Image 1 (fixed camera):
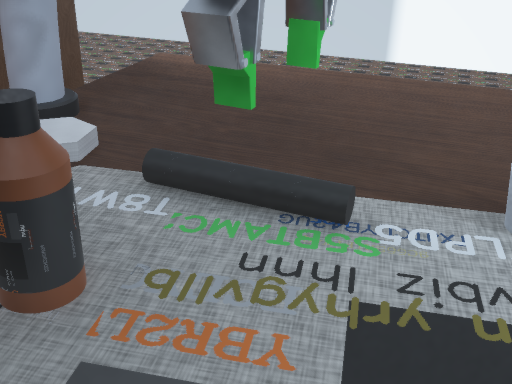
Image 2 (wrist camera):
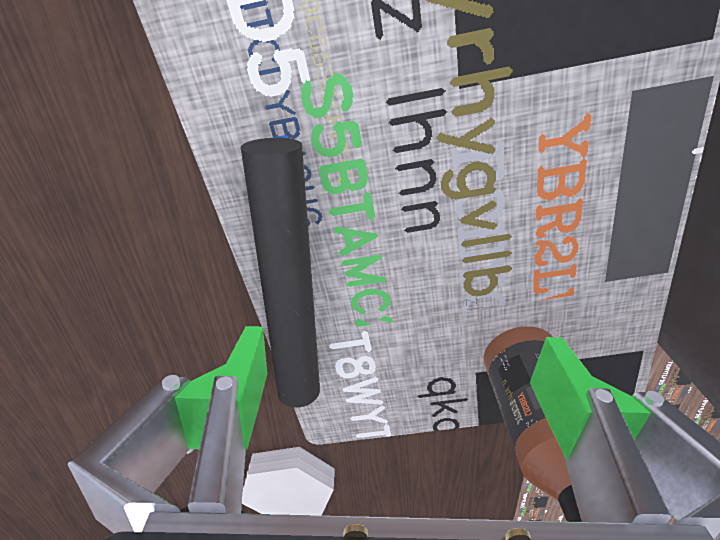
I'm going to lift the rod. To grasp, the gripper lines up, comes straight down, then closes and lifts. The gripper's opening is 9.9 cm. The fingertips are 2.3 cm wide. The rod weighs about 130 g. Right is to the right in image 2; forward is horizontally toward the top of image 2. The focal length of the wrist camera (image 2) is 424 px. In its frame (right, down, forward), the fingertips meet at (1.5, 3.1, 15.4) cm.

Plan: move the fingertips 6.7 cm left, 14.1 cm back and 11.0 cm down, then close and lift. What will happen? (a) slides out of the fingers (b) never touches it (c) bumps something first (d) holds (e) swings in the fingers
d

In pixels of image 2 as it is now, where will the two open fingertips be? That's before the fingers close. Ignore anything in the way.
(225, 390) and (356, 394)
